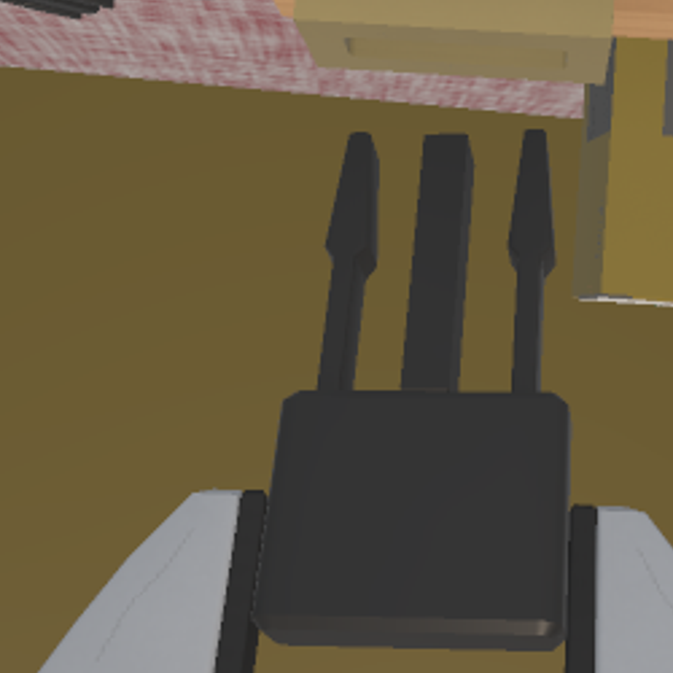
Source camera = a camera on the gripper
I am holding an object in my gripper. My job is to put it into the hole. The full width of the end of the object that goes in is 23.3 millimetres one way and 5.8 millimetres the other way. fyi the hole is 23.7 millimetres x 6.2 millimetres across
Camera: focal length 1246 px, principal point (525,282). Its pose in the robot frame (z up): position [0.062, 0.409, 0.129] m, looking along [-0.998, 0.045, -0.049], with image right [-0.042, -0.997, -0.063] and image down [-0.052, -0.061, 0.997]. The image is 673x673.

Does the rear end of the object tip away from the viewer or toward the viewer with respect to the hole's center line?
toward
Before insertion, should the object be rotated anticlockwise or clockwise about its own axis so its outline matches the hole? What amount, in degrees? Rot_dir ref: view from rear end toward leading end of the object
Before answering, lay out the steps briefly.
Across its leading end, its midline runs from (353,148) to (547,145)
Matched to the hole, that would run from (352,142) to (547,150)
So it's rolled about 6° anticlockwise
So: 6° clockwise
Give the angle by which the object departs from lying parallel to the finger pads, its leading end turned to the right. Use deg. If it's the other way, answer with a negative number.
0
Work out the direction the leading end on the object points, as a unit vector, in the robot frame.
[-0.42, 0.03, -0.91]
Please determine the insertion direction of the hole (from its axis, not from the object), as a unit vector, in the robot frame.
[-0.11, 0.00, -0.99]
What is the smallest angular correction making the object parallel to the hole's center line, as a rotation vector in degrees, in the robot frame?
[-2, -19, 0]
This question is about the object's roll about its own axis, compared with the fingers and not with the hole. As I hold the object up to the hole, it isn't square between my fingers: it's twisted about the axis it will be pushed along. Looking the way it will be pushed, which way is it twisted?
Counterclockwise
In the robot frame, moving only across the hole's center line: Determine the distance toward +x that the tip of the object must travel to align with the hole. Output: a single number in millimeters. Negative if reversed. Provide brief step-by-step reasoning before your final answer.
Move to the right ≈ 0.0 mm, along [-0.11, -0.99, 0.01]
Move away from the viewer ≈ -1.8 mm, along [-0.99, 0.11, 0.11]
x: 0.0 × -0.11 + -1.8 × -0.99 = 1.8 mm
So: +1.8
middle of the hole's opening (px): (456,53)
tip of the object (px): (450,146)
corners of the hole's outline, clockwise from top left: (341,36), (568,50), (566,69), (350,56)
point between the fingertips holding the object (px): (420,505)
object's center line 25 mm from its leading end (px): (432,359)
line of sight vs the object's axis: 56°
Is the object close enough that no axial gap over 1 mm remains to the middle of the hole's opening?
no
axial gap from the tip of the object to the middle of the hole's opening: 9.8 mm
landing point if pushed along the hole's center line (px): (456,59)
